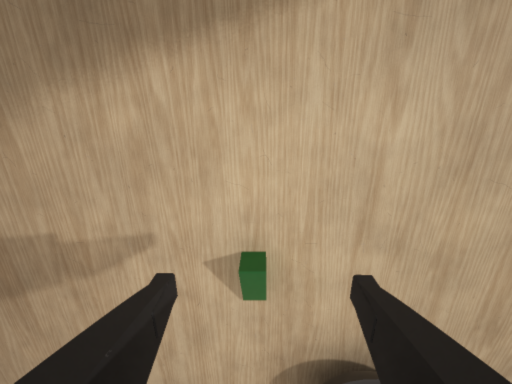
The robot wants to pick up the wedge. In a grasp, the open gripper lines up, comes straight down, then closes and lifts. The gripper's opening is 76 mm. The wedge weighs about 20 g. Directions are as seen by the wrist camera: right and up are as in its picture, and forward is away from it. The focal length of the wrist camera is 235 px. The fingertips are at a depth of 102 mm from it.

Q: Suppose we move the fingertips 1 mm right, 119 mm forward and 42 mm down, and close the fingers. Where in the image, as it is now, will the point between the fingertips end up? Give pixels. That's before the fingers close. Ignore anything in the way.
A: [259, 279]

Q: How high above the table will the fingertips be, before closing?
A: 12 mm

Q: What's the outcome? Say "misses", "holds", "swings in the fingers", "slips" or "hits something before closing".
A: holds

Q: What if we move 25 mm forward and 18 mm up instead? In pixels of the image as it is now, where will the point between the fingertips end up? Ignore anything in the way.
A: [261, 233]

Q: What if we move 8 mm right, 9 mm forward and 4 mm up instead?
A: [278, 270]
